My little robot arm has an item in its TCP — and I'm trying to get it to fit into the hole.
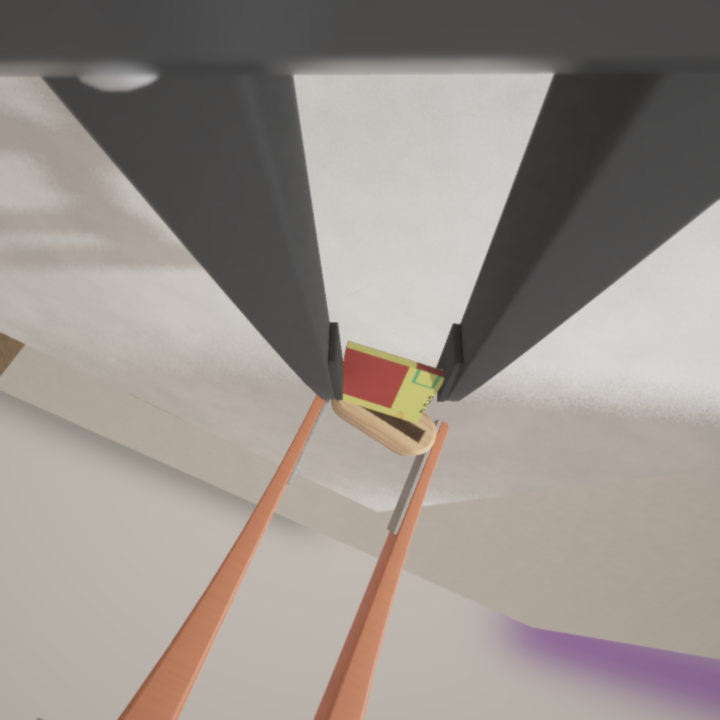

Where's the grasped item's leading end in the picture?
x=377, y=407
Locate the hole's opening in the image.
x=384, y=413
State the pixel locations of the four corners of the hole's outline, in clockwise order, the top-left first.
x=351, y=384, x=425, y=430, x=418, y=442, x=344, y=395
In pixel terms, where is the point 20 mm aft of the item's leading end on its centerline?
x=388, y=380
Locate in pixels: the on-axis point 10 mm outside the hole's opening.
x=390, y=409
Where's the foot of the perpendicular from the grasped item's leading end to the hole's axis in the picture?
x=387, y=411
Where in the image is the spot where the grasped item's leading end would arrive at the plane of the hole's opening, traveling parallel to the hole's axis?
x=374, y=409
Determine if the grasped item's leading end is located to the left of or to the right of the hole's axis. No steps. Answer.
left
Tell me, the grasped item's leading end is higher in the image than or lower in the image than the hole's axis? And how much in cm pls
0.10 cm higher
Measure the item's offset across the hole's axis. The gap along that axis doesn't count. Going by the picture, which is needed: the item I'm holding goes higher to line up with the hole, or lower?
lower
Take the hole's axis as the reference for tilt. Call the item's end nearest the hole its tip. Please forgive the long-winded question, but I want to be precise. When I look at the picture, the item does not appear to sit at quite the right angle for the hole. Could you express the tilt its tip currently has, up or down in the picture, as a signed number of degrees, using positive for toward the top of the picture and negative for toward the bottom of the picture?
-14.1°
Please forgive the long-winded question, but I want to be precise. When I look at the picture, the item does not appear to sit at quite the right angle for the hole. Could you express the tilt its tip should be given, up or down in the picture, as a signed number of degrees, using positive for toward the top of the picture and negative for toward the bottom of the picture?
+14.1°
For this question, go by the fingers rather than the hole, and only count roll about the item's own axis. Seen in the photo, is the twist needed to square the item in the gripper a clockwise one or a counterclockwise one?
It's a counterclockwise twist.
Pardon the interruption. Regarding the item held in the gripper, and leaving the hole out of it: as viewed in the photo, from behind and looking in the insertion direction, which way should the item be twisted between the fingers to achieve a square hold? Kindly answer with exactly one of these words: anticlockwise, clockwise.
anticlockwise
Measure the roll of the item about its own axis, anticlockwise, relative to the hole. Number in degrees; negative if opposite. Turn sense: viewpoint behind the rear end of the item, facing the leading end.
+13.9
